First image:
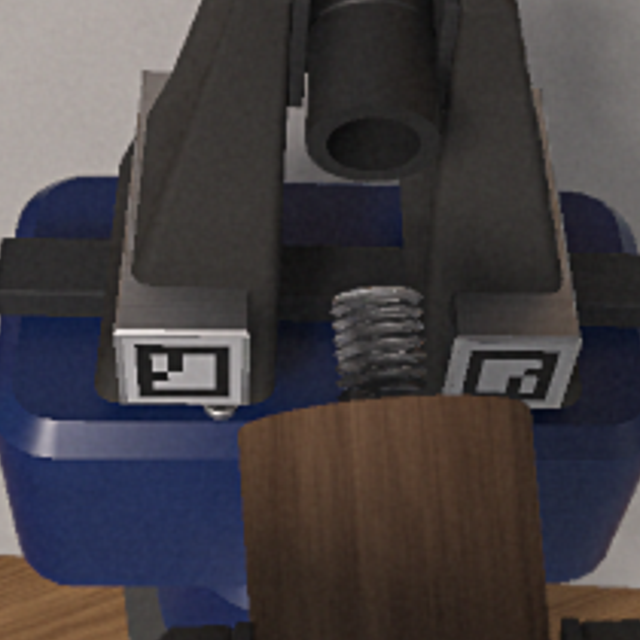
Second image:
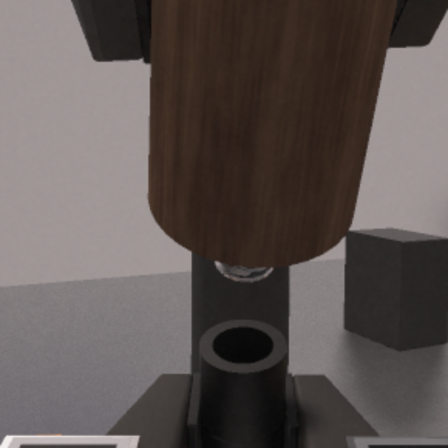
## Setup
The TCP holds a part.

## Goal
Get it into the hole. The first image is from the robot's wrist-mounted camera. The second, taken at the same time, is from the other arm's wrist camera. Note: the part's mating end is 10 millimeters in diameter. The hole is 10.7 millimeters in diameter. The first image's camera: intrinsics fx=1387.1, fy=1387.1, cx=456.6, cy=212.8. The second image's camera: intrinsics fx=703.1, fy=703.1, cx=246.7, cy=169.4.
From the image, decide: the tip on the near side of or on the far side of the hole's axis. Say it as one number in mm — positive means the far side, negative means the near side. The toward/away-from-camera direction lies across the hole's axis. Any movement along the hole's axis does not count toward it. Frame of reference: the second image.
-2.8
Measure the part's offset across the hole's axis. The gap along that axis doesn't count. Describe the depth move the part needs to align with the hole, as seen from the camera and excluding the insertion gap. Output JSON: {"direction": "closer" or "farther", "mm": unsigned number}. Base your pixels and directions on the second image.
{"direction": "farther", "mm": 2.8}
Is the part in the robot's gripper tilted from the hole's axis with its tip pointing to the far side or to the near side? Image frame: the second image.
far side
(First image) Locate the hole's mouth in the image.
[373, 145]
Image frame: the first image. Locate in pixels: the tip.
[375, 296]
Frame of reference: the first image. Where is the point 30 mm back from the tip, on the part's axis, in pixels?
[397, 582]
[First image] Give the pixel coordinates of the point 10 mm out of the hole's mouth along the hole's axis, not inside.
[375, 220]
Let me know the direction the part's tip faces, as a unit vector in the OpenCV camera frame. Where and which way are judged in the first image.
[-0.09, -0.95, 0.29]
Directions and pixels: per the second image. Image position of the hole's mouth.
[243, 344]
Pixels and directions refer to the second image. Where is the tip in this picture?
[244, 261]
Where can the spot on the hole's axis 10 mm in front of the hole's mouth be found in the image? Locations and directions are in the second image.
[243, 295]
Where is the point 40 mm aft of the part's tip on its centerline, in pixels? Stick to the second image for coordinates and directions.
[269, 33]
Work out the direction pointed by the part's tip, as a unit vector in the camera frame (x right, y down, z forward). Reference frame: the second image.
[-0.08, 0.80, 0.59]
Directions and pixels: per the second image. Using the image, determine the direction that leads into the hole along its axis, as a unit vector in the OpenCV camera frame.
[-0.01, 0.93, 0.37]
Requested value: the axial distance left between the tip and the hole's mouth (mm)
18.0 mm
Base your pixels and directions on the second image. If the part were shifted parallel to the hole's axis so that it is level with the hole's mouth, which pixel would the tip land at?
[244, 354]
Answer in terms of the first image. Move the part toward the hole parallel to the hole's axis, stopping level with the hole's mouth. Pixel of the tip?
[372, 158]
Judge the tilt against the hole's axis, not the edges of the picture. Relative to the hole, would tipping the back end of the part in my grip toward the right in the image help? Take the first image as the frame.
No
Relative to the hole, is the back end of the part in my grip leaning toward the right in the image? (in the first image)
Yes
